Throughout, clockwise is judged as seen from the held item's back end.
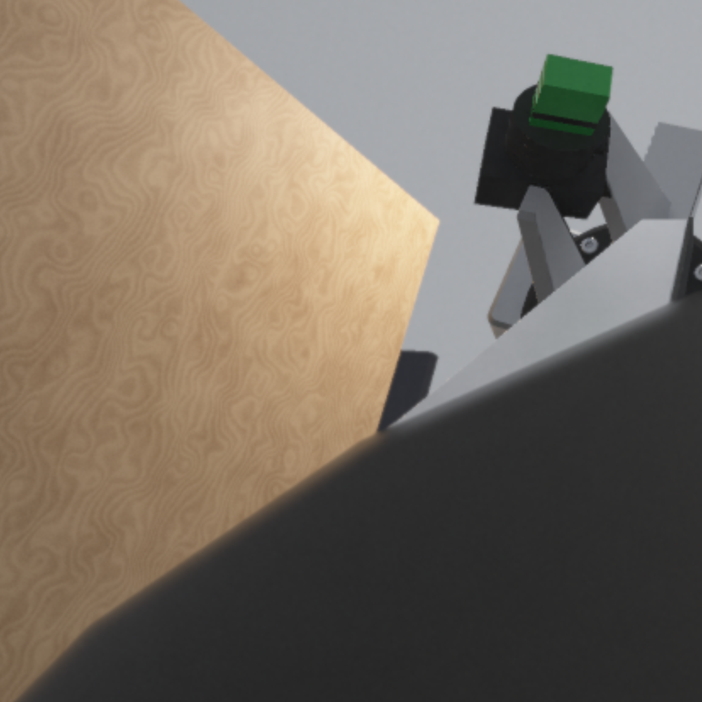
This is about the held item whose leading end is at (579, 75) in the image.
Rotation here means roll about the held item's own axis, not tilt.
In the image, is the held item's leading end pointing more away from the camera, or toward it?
Toward
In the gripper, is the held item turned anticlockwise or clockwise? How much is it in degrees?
14° clockwise
